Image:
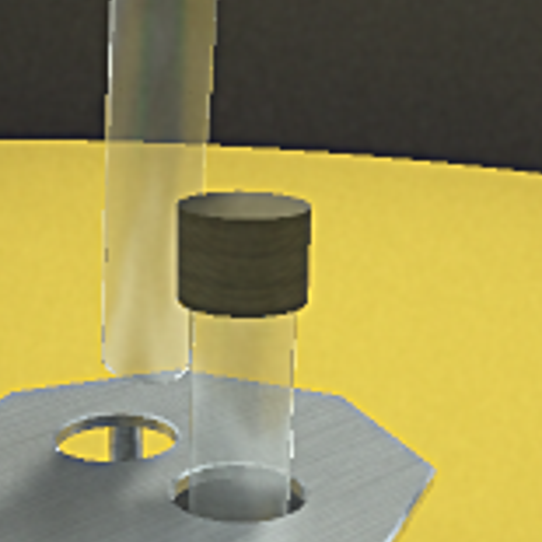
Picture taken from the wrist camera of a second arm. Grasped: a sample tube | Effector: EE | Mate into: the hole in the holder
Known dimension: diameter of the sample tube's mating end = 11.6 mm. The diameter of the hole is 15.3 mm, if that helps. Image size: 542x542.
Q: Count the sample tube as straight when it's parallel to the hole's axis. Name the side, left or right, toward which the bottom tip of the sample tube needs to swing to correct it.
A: right
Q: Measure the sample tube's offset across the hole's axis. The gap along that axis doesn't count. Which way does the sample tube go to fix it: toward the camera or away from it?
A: Toward the camera, 3.8 mm.
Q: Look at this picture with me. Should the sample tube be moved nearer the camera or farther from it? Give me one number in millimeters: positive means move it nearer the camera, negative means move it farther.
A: +3.8 mm
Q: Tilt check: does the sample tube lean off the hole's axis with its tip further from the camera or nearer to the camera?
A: further
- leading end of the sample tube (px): (146, 363)
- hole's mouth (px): (116, 435)
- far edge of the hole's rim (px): (116, 412)
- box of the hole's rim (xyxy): [55, 412, 176, 459]
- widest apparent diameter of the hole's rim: 120 px
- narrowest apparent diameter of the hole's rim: 47 px
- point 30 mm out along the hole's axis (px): (110, 201)
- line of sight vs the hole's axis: 67°
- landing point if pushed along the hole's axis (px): (147, 422)
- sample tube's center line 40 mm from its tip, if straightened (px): (143, 45)
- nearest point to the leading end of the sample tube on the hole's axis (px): (114, 374)
